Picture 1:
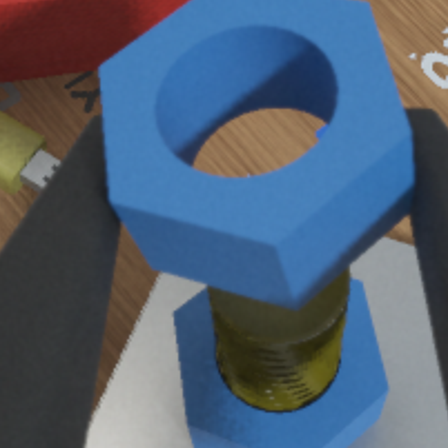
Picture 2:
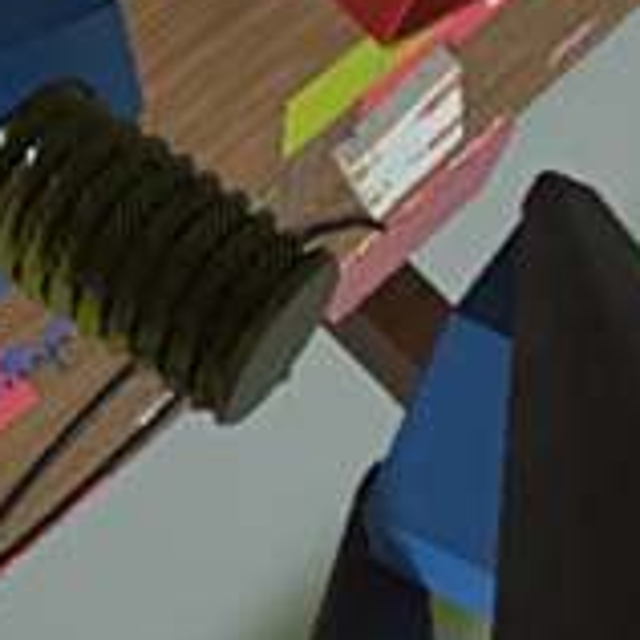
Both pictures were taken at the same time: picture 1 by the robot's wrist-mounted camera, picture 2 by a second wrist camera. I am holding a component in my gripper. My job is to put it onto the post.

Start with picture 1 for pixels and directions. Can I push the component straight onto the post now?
Not yet. Swing the component's tail end 9 degrees to the right, pivoting on its leading end. Move the component 1.4 mm to the right and 8.1 mm nearer to the camera. Then push it straight on.
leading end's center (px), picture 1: (269, 175)
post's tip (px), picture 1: (278, 272)
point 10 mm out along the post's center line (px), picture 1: (279, 245)
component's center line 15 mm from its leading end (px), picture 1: (252, 119)
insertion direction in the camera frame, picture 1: [0.02, 0.56, 0.83]
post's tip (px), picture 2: (285, 344)
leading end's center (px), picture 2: (444, 390)
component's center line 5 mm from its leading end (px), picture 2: (483, 408)
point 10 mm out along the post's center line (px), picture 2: (359, 393)
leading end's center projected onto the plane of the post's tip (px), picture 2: (321, 309)
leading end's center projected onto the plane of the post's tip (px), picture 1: (270, 227)
